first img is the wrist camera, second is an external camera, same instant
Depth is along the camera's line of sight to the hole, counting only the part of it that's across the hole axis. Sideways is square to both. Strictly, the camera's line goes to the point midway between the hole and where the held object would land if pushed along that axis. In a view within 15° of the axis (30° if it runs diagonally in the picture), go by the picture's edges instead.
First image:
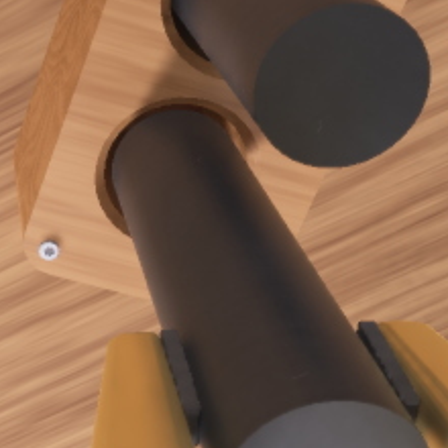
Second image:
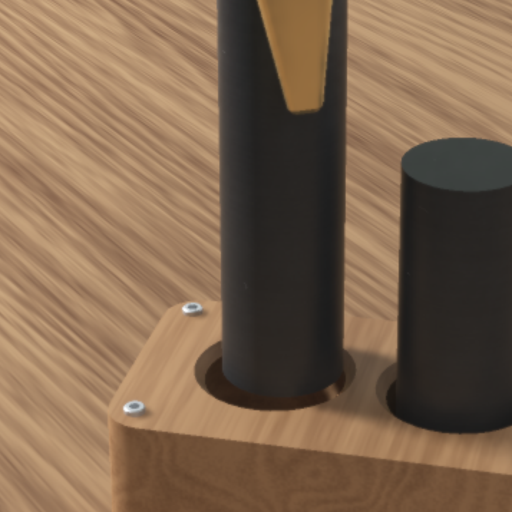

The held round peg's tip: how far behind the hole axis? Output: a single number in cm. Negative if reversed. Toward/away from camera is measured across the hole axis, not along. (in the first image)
-0.17

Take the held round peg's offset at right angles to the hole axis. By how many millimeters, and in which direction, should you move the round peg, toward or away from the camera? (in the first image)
1.7 mm away from the camera

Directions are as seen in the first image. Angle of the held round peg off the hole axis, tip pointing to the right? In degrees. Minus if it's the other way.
0

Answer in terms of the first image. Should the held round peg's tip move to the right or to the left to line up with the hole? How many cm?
0.00 cm
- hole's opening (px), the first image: (177, 174)
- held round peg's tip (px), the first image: (174, 168)
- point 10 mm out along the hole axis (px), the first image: (188, 198)
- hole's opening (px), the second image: (275, 369)
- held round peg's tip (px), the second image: (282, 365)
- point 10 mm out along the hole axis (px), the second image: (274, 323)
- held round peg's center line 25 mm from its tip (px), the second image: (282, 250)
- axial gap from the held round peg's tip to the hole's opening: 0.02 cm
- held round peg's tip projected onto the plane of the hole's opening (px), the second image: (282, 366)
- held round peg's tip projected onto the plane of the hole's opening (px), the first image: (174, 167)
